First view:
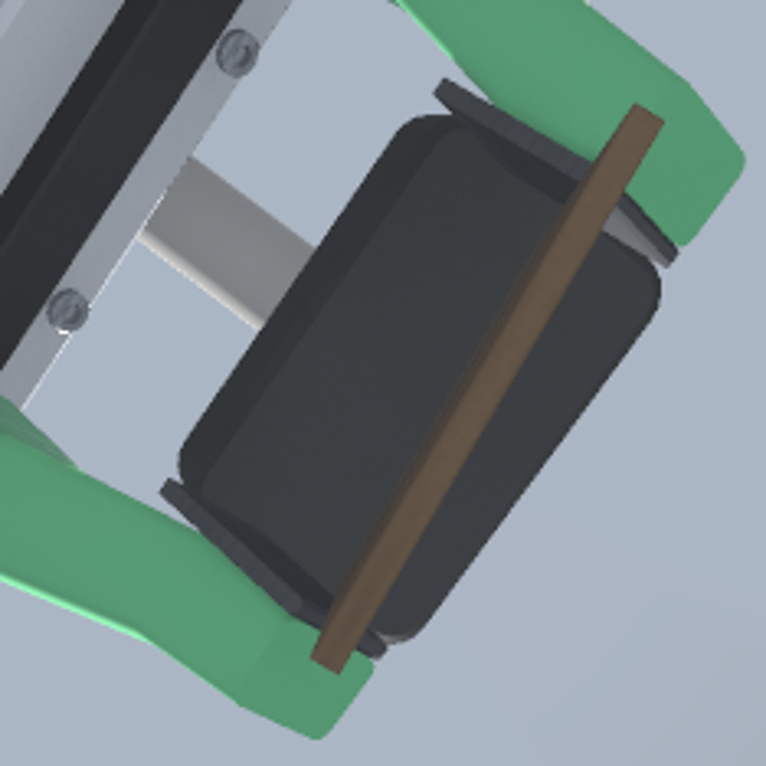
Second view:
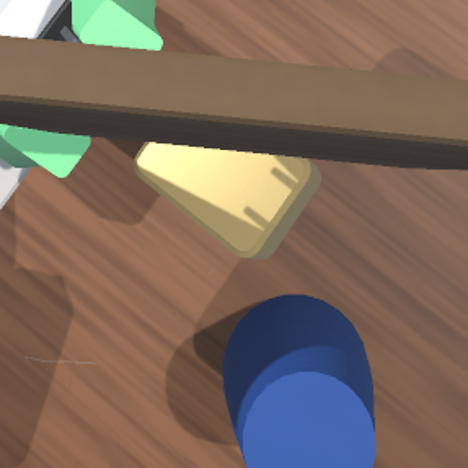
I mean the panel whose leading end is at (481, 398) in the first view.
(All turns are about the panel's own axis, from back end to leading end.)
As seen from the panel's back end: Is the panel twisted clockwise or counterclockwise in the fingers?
clockwise
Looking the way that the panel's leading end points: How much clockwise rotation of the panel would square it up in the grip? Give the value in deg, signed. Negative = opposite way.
-6
